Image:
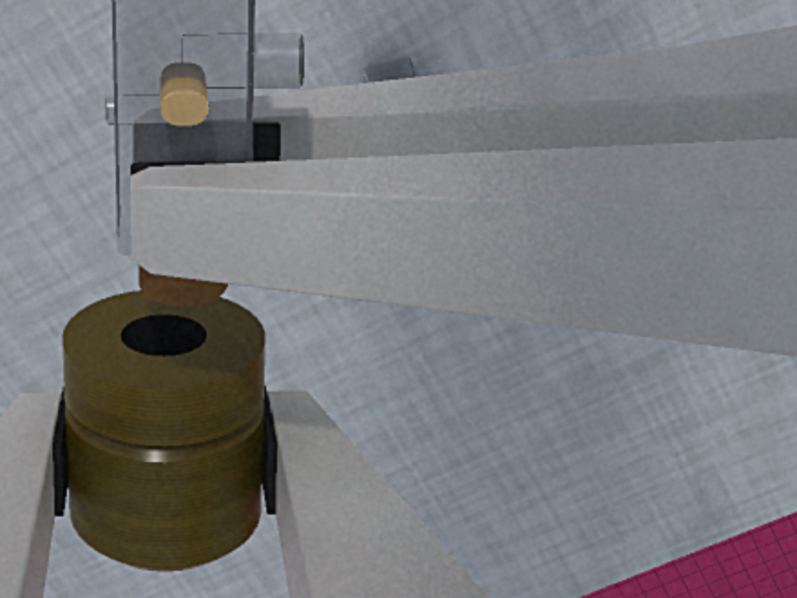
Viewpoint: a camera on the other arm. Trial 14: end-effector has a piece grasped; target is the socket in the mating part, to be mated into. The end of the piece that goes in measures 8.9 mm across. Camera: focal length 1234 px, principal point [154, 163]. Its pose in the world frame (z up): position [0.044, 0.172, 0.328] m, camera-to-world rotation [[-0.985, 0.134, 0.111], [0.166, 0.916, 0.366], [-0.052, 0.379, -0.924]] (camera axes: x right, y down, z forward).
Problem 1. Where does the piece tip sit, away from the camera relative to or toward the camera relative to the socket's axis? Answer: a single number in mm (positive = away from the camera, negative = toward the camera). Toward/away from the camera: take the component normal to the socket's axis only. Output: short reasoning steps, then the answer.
Tip at [183, 286], socket at [163, 334]
Gap along the axis ≈ 9.5 mm
Pushed straight in, it lands at [183, 370]
Its miss has a component of 35.7 px toward the camera
Scale that way ≈ 4.77 px/mm
Offset = 35.7 / 4.77 = 7.5 mm
So: -7.5
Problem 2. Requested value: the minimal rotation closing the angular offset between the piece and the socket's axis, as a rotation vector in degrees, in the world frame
[0, 0, 0]
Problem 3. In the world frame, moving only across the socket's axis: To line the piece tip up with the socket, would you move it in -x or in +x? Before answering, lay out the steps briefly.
Move right ≈ -2.1 mm, along [-0.99, 0.16, -0.04]
Move away from the camera ≈ 7.5 mm, along [0.04, 0.02, -1.00]
x: -2.1 × -0.99 + 7.5 × 0.04 = 2.4 mm
So: +x
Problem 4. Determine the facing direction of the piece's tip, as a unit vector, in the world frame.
[0.15, 0.99, 0.02]
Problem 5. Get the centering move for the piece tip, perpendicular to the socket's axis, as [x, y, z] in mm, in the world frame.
[2.4, -0.2, -7.4]
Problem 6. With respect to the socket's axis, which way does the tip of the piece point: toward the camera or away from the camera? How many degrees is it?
0°
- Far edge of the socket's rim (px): [163, 314]
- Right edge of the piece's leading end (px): [225, 286]
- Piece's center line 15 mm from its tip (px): [183, 145]
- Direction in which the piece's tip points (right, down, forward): [0.01, 0.93, 0.36]
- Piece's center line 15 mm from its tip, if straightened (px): [183, 145]
